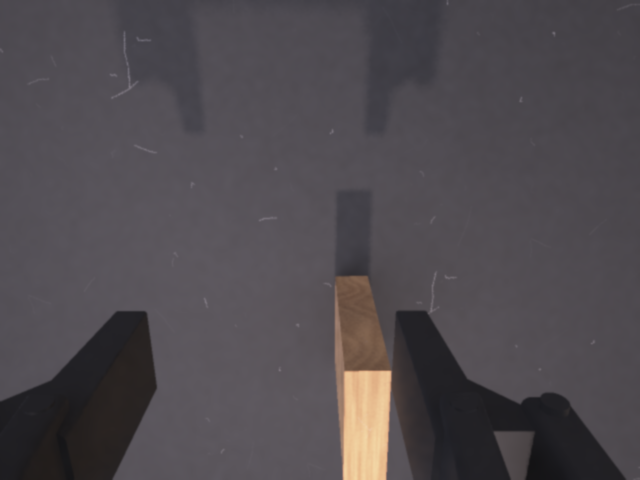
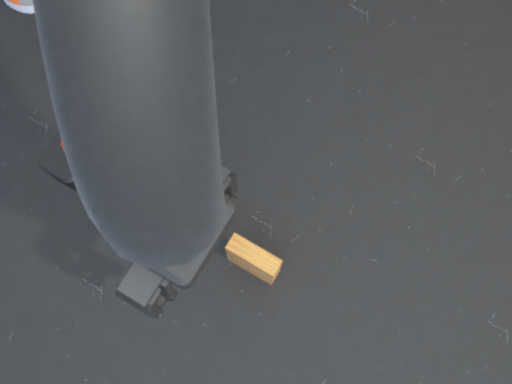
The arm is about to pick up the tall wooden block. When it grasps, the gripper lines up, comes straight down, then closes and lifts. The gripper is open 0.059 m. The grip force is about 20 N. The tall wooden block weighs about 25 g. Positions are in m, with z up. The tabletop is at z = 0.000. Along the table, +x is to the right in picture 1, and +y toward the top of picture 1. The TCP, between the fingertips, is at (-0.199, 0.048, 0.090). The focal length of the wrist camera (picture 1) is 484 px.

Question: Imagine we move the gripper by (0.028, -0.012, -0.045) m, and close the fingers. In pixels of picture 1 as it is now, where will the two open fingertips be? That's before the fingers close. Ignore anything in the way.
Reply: (280, 307) and (452, 307)

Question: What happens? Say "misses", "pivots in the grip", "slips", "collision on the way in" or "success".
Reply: success

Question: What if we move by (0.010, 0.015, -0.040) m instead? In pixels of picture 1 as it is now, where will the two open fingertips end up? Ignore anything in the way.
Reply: (220, 237) and (409, 237)

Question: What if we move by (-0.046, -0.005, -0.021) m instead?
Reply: (17, 327) and (222, 327)

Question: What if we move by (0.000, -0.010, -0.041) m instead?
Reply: (194, 308) and (372, 308)

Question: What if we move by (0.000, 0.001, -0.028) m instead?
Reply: (181, 296) and (379, 296)
